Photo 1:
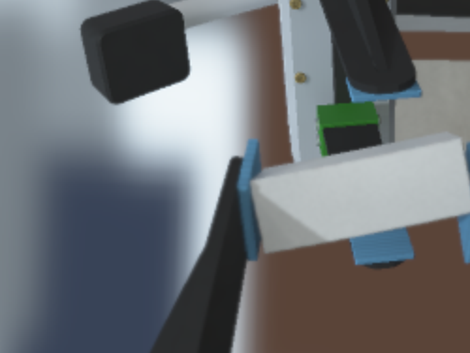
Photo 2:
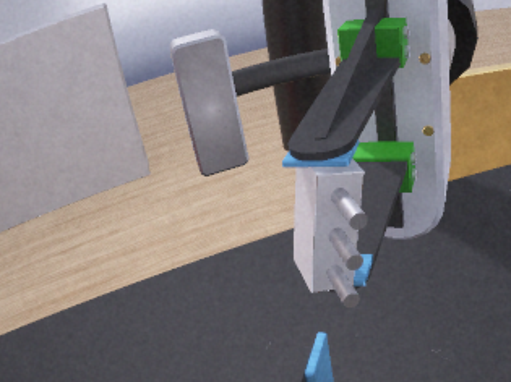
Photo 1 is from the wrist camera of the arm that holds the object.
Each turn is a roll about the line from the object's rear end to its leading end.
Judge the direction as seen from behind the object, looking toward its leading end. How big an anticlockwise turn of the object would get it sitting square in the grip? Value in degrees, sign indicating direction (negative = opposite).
-12.1
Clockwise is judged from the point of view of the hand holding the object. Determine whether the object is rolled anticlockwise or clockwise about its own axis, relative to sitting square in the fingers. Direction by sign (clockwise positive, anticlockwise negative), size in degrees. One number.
-12.1
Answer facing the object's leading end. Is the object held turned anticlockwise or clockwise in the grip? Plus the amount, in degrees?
12.1° clockwise
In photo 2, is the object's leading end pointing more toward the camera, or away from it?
Toward
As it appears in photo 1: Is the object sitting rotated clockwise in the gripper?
No
